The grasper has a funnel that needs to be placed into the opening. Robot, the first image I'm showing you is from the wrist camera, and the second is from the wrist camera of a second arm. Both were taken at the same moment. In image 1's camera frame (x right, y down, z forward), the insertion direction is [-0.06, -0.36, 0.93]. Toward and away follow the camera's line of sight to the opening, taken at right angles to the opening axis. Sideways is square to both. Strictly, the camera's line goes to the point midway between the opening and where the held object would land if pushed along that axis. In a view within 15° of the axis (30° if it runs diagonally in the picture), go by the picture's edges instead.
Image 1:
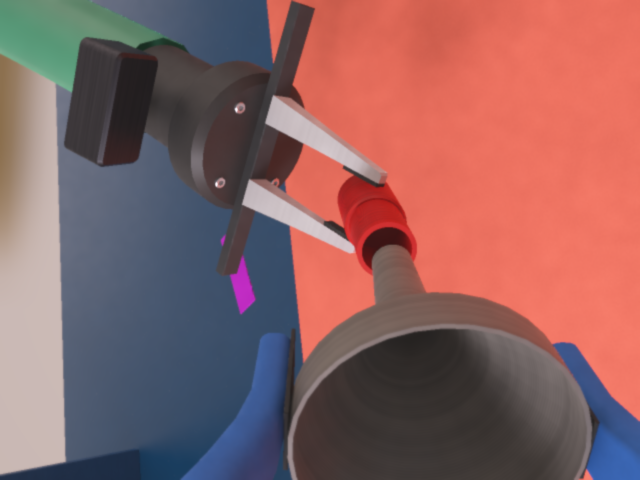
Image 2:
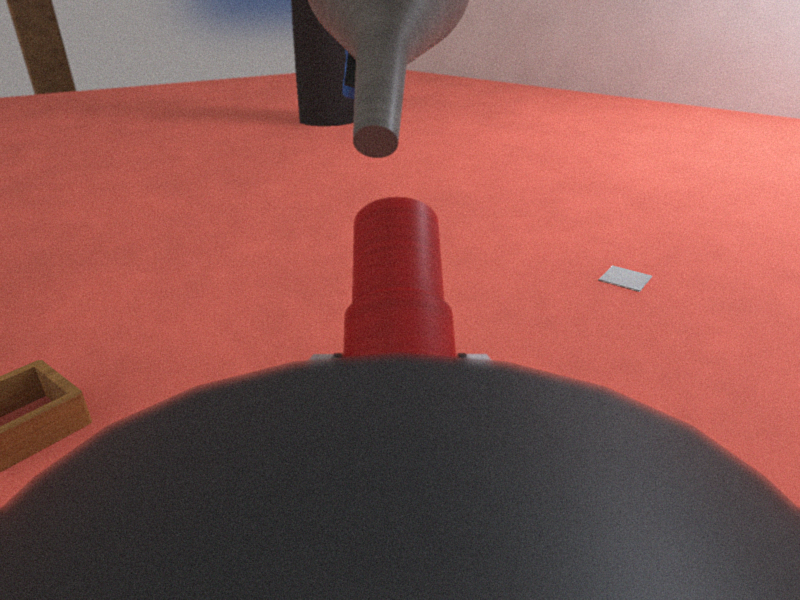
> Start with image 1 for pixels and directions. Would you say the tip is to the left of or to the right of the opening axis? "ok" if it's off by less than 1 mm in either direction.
ok
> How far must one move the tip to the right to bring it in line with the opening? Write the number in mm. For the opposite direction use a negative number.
0.1
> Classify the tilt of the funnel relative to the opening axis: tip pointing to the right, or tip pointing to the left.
right
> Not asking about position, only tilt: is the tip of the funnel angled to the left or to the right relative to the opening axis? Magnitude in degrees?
4° right
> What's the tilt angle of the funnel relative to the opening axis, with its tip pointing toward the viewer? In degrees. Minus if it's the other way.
1
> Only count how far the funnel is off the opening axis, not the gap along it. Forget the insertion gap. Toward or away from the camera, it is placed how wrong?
Too much toward the camera
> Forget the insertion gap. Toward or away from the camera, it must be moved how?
Away from the camera
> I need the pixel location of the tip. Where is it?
(391,262)
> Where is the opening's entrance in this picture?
(387,250)
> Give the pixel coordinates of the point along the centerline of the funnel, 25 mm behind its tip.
(402,307)
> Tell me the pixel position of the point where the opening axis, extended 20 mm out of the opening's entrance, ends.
(398,276)
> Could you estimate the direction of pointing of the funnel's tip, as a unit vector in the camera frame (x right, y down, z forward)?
[0.01, -0.40, 0.92]
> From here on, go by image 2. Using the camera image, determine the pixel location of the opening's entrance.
(396,225)
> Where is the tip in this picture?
(375,142)
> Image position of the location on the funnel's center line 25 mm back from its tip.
(380,73)
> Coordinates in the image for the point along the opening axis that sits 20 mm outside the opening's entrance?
(394,162)
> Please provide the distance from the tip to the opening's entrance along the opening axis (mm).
22.8
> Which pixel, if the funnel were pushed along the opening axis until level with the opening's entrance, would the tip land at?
(375,213)
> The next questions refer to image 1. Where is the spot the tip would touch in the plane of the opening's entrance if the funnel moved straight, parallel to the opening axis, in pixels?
(379,234)
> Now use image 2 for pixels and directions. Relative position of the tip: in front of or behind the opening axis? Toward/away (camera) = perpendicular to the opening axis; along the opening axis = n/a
in front
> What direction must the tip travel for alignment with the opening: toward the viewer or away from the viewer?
away
